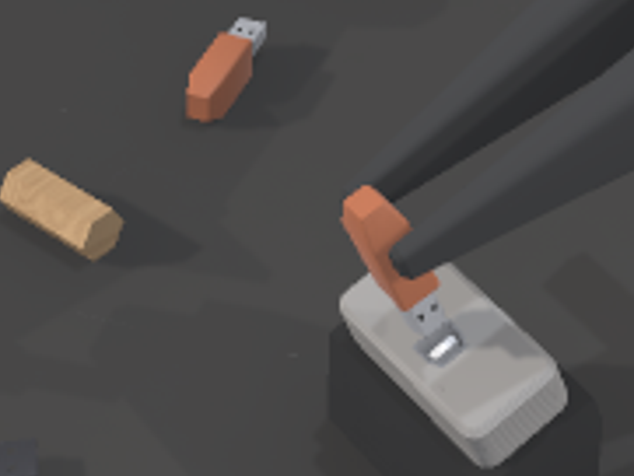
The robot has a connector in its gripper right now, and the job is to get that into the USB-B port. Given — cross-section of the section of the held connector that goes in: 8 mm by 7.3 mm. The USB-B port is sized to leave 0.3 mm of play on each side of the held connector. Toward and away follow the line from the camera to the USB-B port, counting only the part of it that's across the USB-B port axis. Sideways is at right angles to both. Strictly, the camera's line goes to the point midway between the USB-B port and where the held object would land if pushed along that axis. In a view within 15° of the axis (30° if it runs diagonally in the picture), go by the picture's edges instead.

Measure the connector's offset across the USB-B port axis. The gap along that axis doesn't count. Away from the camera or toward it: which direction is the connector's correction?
Toward the camera.
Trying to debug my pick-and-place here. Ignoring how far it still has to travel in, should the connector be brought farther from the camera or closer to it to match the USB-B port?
Closer
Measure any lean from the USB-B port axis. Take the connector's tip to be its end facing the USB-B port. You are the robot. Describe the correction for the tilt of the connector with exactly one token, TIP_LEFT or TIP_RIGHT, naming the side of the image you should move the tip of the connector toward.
TIP_LEFT
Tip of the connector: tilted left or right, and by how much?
Right by 3°
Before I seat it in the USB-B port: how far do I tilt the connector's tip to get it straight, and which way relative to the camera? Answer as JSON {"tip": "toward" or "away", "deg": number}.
{"tip": "away", "deg": 7}
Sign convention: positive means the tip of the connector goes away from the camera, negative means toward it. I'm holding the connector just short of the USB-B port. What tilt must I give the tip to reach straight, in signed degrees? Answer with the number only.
7
